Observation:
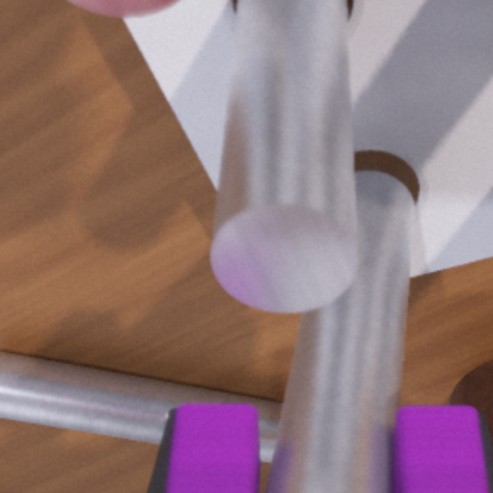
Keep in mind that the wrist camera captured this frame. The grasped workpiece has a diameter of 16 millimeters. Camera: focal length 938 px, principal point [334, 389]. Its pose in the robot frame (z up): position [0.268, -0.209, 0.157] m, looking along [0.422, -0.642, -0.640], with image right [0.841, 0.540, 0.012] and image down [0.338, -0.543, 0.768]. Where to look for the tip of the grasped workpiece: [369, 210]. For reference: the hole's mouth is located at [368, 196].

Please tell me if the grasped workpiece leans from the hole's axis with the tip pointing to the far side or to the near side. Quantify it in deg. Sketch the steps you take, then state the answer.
If it were straight, the grasped workpiece would be seen about 40° from end-on
It's seen about 34° from end-on
Its tail end leans 40 - 34 = 6° to the near side, so its tip points to the far side
Answer: 6° to the far side
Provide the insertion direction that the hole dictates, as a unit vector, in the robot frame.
[0.00, 0.00, -1.00]
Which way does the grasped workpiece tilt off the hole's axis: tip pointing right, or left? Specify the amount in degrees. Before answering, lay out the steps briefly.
Tip at [369, 210]
50 mm back along its center line: [340, 415]
If it were straight, that would be at [381, 439]
The difference has a component of 39.6 px left
At about 7.17 px/mm, that's 39.6 / 7.17 = 5.5 mm
Its tail end leans asin(5.5 / 50) = 6° that way, so its tip points right
Answer: 6° right
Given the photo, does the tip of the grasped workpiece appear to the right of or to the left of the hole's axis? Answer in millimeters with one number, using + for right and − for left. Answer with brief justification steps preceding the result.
Tip at [369, 210], hole at [368, 196]
Gap along the axis ≈ 3.8 mm
Pushed straight in, it lands at [368, 196]
Its miss has a component of 0.4 px left
Scale that way ≈ 5.63 px/mm
Offset = 0.4 / 5.63 = 0.1 mm
Answer: -0.1
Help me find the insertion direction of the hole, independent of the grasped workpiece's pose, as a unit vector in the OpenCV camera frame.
[-0.01, -0.77, 0.64]
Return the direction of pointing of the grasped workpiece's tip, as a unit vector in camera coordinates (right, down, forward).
[0.11, -0.70, 0.71]
